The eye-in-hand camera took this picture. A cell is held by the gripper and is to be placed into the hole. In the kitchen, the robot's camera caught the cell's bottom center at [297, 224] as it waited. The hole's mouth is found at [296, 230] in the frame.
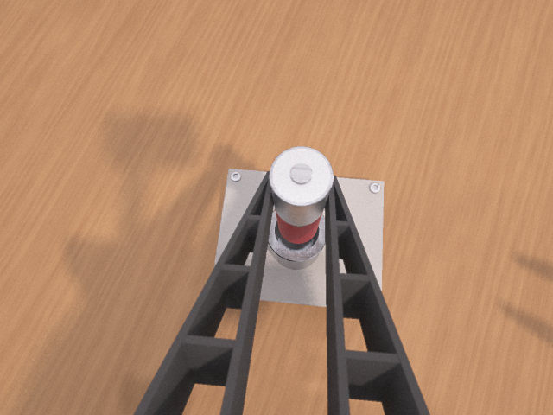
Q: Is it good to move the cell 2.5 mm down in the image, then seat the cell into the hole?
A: Yes. It's already straight, so go ahead.
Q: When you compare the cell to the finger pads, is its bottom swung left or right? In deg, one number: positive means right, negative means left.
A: 0
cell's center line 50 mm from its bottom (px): [300, 191]
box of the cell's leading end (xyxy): [278, 205, 317, 243]
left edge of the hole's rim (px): [274, 230]
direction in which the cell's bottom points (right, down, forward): [0.04, 0.27, 0.96]
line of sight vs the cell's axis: 12°
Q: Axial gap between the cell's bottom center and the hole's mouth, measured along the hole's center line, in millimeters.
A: Hard to tell when looking along the axis: probably 0 to 14 mm. A look from the side would settle it.
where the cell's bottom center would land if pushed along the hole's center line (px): [297, 224]
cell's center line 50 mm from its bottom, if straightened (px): [300, 191]
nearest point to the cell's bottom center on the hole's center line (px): [296, 229]
